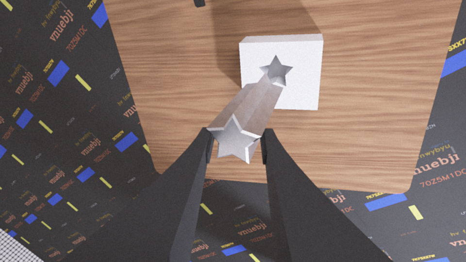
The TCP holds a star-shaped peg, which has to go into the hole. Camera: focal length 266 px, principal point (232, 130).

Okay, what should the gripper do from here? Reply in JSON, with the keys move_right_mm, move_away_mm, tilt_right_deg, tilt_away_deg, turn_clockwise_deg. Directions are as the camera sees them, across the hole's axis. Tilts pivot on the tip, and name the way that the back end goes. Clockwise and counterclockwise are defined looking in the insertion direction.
{"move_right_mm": 3.9, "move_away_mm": 6.8, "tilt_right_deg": 4, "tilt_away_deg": 3, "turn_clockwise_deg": -4}
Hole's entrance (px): (275, 72)
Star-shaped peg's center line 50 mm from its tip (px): (251, 111)
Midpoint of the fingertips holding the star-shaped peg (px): (237, 131)
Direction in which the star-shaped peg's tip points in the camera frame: [0.30, -0.43, 0.85]
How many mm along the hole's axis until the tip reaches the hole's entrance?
Can't tell exactly from this far: about 55 to 88 mm. A closer look would help.
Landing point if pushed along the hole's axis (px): (274, 66)
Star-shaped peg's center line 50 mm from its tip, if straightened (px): (254, 115)
